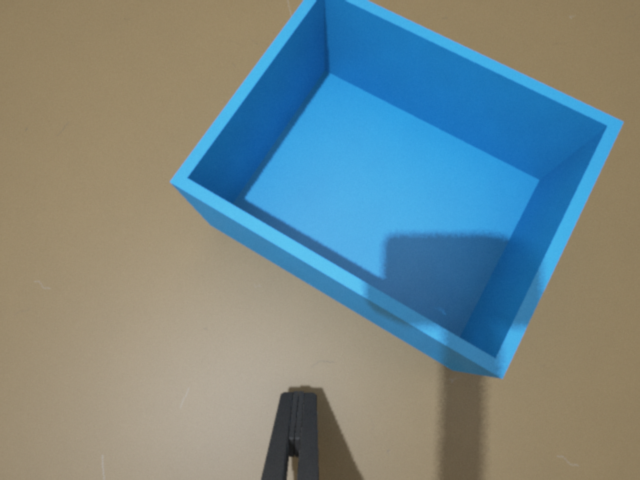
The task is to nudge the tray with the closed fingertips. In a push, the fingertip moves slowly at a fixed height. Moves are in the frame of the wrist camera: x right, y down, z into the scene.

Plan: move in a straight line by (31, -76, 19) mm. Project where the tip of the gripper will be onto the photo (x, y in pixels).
(373, 202)

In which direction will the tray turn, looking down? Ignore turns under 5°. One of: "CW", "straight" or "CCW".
straight

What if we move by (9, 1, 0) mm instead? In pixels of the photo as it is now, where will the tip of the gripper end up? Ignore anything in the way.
(323, 402)
